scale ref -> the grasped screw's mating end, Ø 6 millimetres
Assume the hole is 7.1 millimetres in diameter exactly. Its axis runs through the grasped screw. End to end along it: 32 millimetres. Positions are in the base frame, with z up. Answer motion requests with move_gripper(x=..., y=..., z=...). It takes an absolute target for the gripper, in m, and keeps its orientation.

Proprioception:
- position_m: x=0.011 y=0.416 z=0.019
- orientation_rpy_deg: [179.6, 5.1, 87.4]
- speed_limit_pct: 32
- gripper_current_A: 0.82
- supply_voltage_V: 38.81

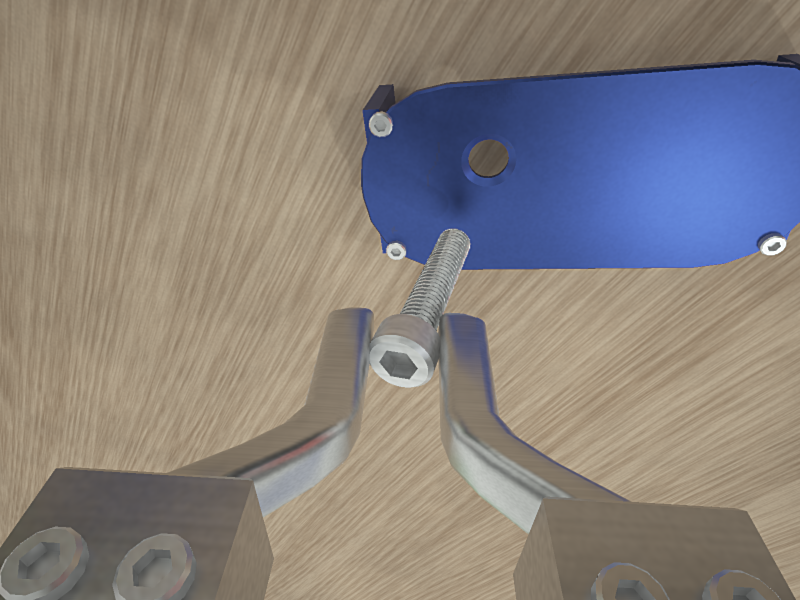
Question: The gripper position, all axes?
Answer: x=0.011 y=0.416 z=0.019
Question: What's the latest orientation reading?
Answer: [179.6, 5.1, 87.4]
